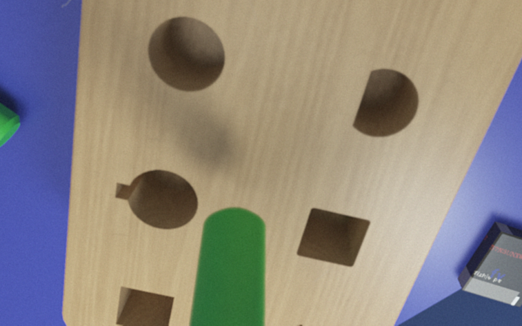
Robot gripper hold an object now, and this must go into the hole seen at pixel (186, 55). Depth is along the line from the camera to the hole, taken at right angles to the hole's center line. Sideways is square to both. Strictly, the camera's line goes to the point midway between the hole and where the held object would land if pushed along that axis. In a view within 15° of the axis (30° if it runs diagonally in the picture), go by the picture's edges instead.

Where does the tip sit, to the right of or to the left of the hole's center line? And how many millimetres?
Right, 28 mm
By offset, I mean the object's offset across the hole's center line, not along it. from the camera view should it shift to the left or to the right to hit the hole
to the left
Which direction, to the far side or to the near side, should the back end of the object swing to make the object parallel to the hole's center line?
Near side
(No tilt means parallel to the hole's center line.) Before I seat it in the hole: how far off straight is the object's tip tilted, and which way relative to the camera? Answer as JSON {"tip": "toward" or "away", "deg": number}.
{"tip": "toward", "deg": 13}
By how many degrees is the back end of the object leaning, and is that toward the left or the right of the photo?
9°, toward the right.
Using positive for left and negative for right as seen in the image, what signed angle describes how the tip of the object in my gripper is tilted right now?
9°
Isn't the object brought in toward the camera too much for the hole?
No
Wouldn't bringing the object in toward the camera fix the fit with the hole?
Yes
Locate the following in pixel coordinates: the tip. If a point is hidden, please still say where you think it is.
(235, 222)
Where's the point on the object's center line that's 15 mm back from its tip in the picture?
(231, 274)
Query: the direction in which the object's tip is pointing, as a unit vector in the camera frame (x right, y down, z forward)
[-0.04, -0.63, 0.78]
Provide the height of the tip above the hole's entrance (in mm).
17 mm
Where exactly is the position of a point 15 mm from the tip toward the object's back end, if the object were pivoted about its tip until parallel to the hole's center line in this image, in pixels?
(225, 262)
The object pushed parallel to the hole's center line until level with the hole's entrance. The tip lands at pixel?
(242, 187)
